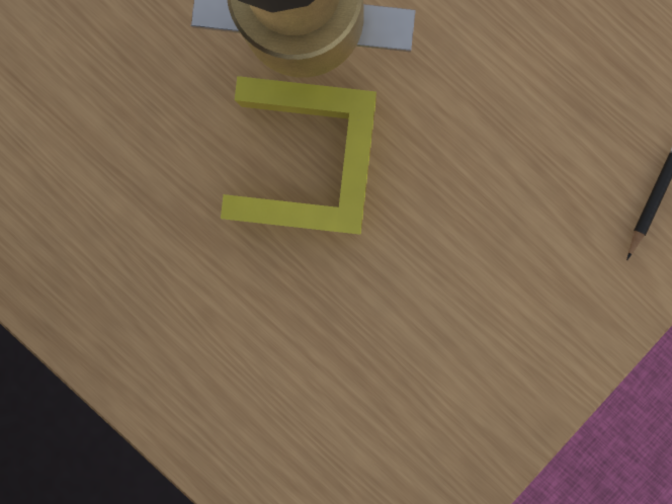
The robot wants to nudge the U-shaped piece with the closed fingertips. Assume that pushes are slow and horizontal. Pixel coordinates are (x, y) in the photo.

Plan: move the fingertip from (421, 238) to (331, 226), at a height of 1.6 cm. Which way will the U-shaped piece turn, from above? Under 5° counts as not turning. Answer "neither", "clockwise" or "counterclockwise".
clockwise
